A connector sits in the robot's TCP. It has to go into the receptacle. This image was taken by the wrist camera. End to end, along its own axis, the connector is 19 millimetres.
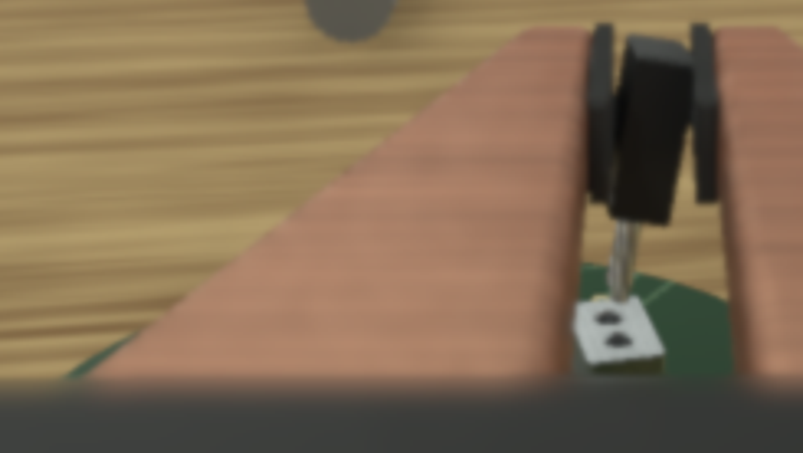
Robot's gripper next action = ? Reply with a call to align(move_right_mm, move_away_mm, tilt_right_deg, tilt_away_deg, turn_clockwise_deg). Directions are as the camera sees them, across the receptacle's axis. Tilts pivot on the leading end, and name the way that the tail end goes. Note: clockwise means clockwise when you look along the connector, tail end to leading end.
align(-0.2, 1.6, -11, -8, -7)
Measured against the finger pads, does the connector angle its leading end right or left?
Left
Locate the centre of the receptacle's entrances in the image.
x=614, y=328
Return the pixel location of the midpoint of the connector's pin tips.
x=616, y=292
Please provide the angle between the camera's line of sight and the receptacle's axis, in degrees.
61°
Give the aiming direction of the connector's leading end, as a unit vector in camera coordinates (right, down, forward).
[-0.18, 0.97, 0.18]
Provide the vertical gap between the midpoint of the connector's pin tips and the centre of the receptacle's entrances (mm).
4 mm
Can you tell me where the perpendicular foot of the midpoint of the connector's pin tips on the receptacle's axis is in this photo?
x=613, y=282
